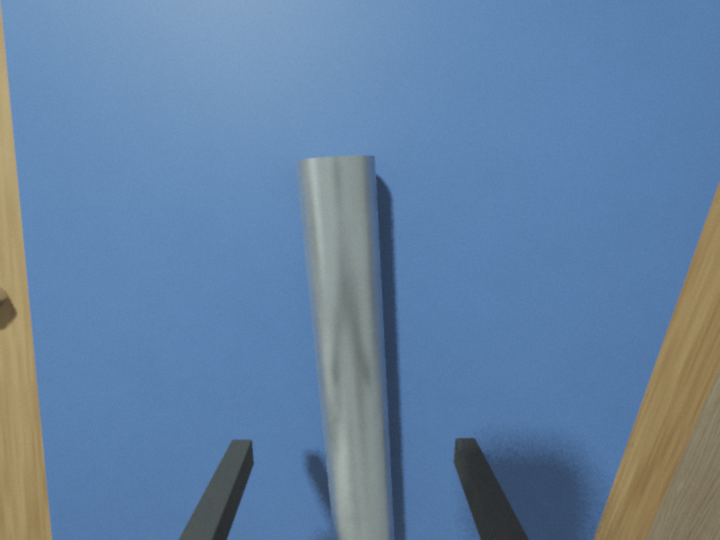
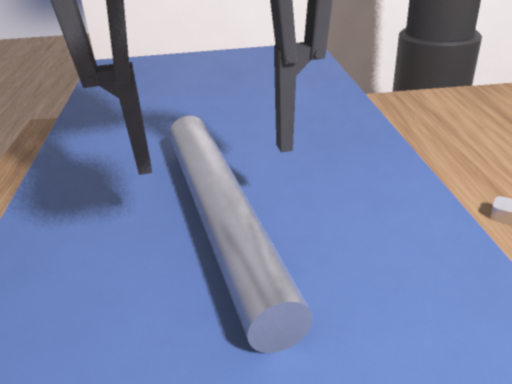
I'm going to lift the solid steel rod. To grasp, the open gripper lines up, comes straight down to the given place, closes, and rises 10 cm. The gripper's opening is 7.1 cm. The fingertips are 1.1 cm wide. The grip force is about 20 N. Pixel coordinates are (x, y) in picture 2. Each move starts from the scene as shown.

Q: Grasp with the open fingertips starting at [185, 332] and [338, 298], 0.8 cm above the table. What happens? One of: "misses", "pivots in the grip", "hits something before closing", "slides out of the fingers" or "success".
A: pivots in the grip

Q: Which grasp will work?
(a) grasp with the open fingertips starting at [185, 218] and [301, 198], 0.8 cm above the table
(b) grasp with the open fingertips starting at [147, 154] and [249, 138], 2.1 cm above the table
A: (a)

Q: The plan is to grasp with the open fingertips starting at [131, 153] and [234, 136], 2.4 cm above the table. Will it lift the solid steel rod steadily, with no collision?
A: No.

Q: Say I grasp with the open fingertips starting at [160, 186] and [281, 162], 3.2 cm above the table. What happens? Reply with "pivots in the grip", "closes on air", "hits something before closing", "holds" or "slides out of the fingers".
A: closes on air

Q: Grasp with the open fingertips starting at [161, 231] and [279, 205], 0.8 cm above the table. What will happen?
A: It's held firmly, and lifts cleanly.

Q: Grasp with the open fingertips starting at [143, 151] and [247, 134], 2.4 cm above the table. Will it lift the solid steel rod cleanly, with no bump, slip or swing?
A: No
